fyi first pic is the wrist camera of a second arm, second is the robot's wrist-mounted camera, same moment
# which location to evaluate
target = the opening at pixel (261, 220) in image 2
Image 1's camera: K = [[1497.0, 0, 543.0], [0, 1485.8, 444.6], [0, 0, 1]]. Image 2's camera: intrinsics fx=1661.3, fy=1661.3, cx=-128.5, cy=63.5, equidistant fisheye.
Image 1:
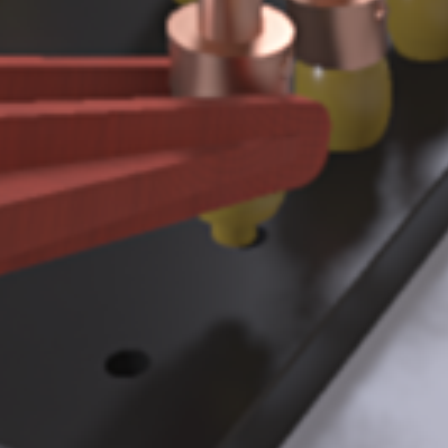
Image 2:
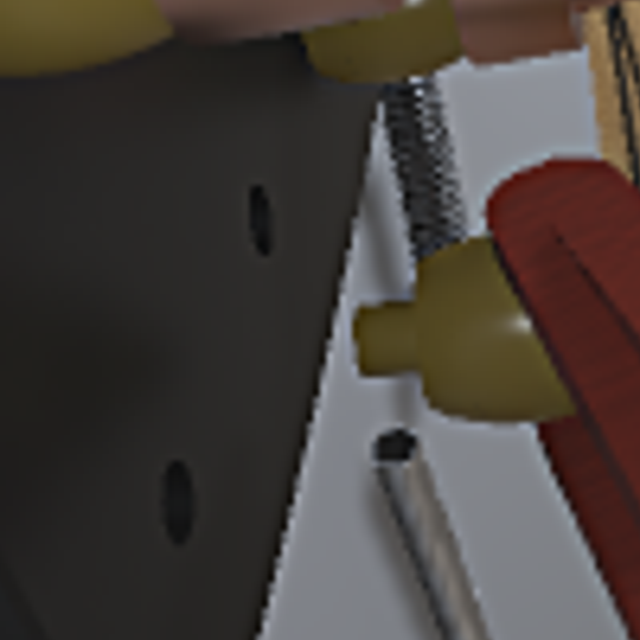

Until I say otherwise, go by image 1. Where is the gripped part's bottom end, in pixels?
[234, 234]

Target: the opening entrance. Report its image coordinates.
[247, 236]

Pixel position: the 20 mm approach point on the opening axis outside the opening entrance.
[229, 105]

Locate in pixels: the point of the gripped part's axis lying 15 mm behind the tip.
[232, 130]

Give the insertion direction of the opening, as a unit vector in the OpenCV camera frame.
[-0.03, 0.72, 0.69]

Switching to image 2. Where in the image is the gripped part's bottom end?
[359, 342]

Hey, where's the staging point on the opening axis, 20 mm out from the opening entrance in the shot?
[517, 184]

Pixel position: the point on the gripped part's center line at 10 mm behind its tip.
[496, 328]

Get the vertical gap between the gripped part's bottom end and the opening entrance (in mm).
8

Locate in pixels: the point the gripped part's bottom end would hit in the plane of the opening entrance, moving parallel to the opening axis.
[255, 353]

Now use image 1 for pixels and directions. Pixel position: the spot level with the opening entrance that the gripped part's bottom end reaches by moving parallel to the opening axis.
[241, 285]

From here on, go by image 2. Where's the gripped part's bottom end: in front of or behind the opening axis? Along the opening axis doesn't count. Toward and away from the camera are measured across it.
In front

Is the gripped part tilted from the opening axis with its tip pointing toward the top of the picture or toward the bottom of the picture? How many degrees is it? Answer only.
1.3 deg up

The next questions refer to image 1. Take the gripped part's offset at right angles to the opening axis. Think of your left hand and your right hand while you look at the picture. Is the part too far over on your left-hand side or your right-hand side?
It's too far over on the left-hand side.

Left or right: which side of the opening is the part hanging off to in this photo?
left
